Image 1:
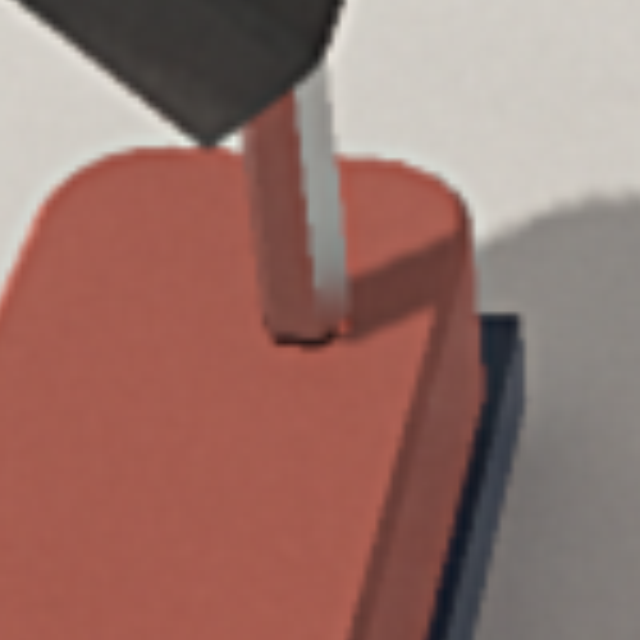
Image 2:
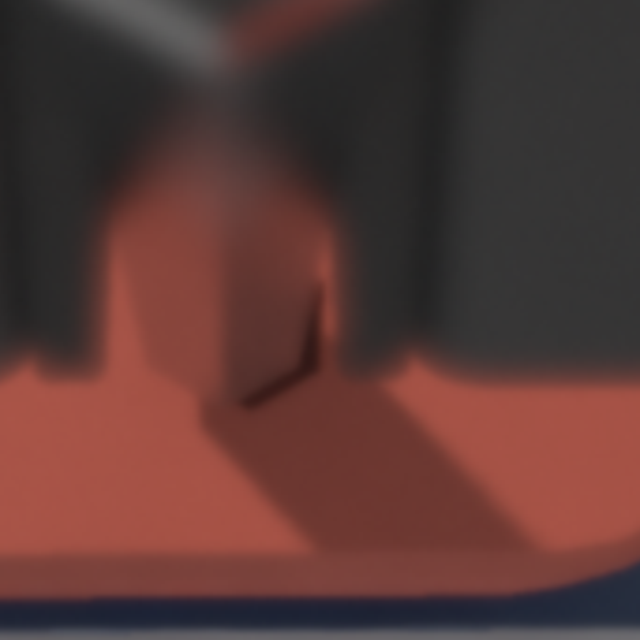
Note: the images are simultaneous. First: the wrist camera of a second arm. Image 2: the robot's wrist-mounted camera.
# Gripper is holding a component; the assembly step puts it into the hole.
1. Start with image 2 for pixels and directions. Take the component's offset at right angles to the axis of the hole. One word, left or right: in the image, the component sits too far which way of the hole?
left

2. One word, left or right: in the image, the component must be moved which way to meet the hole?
right
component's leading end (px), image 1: [306, 315]
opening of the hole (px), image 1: [307, 320]
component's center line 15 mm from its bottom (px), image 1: [288, 145]
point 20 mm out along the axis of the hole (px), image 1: [283, 91]
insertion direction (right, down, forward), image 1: [0.06, 0.83, 0.56]
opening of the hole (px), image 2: [250, 325]
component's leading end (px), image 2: [221, 326]
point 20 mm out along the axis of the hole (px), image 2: [257, 221]
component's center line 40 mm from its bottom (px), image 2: [218, 24]
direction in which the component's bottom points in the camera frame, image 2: [0.02, 0.16, 0.99]
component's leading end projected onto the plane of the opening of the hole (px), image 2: [221, 331]
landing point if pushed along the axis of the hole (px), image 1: [307, 330]
